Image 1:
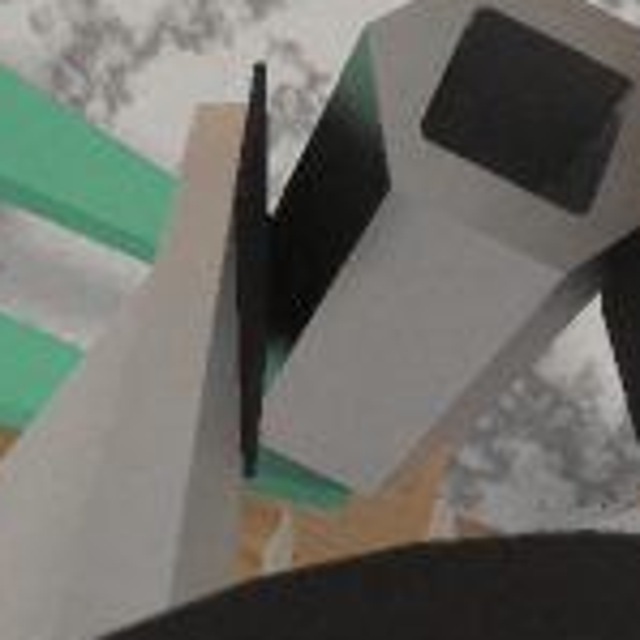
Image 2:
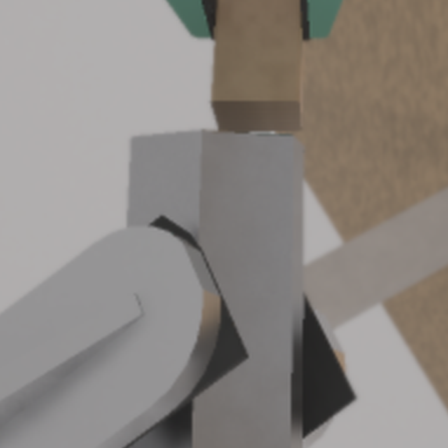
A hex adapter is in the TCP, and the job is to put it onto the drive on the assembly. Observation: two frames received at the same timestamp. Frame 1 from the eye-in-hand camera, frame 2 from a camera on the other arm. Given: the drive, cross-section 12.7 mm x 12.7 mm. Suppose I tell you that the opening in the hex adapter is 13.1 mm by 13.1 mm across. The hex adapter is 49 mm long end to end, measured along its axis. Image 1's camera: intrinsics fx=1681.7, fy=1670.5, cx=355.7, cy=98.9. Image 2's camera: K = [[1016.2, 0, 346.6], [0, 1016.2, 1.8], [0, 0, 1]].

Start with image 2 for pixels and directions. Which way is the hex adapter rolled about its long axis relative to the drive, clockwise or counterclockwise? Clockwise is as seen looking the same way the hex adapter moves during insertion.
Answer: Counterclockwise
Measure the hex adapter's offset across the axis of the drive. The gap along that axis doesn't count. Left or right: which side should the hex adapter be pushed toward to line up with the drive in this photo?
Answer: right
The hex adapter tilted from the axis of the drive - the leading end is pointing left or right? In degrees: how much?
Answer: Left, 1 degree
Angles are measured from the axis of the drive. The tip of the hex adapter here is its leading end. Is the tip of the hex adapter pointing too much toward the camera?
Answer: Yes
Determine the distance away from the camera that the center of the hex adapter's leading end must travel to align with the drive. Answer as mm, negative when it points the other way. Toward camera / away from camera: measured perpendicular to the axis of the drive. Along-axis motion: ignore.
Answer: 1.8
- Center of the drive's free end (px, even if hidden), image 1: [391, 357]
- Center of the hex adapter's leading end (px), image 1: [350, 365]
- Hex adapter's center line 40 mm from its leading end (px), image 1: [490, 165]
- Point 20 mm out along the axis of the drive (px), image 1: [409, 248]
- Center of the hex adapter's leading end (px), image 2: [220, 140]
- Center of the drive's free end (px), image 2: [257, 116]
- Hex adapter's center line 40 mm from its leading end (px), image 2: [212, 442]
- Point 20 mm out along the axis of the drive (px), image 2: [252, 253]
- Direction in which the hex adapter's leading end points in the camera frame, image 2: [0.00, -0.97, 0.25]
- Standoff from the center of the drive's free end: 4.4 mm
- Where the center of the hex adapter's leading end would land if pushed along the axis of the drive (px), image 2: [222, 111]
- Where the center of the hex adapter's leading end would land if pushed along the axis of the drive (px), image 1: [348, 387]
